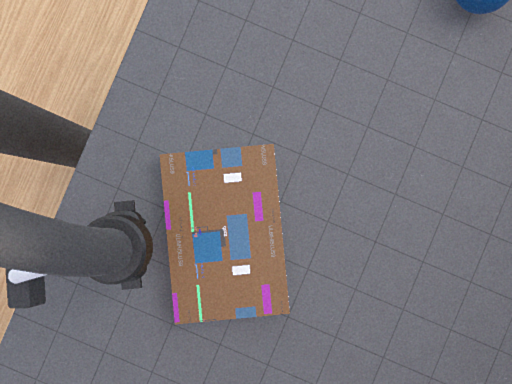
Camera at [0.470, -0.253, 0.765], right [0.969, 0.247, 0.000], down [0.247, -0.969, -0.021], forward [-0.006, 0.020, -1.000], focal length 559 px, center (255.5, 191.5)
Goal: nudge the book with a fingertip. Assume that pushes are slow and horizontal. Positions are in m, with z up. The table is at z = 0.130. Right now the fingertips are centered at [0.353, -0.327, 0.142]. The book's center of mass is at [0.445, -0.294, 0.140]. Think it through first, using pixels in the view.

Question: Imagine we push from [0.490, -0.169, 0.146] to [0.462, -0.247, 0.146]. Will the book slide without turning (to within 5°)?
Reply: Center of mass: [225, 233]
Path: [291, 134] to [250, 196]
The line of the push goes through the center of mass.
The fingertip meets that side 50° from head-on, so it slides along it, and the force ends up right of the center of mass.
That turns it counterclockwise.
Answer: No
